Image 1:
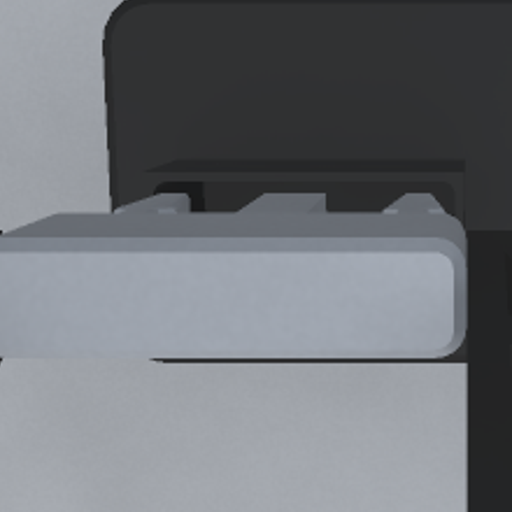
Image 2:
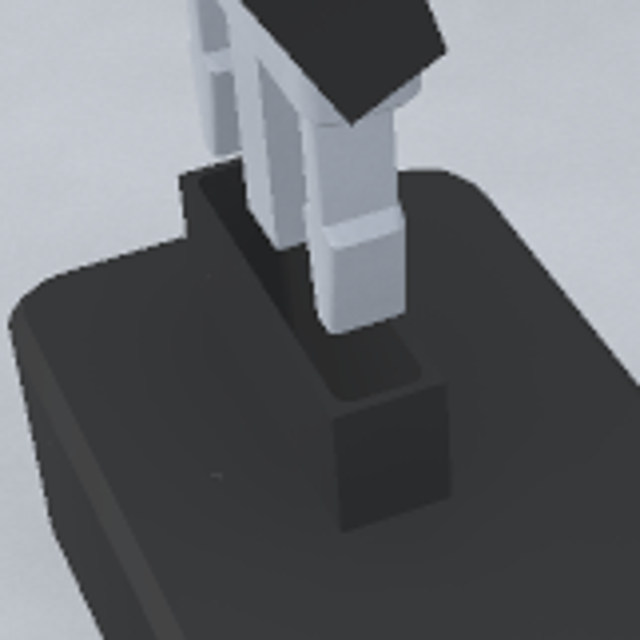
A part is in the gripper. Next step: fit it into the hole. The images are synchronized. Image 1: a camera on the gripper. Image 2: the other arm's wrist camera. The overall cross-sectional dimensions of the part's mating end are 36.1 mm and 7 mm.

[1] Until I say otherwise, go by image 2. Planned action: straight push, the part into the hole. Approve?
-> Yes. It's lined up and straight, so guide it straight in.
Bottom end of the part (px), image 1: (296, 222)
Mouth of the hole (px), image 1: (304, 214)
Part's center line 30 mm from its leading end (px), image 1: (236, 280)
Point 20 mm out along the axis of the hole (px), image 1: (272, 245)
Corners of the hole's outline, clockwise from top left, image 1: (153, 181), (454, 181), (455, 247), (156, 247)
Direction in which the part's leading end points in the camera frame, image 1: [0.00, -0.13, 0.99]
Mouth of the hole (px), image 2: (304, 272)
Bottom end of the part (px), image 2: (299, 221)
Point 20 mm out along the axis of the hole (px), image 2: (286, 86)
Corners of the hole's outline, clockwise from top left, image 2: (193, 177), (273, 154), (428, 377), (339, 406)
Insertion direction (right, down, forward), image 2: [0.08, 0.71, 0.70]
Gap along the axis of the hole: 6 mm
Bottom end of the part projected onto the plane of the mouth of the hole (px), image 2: (304, 272)
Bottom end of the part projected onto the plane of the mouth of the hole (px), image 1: (304, 214)
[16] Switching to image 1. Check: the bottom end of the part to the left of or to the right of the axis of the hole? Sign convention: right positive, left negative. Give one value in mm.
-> 0
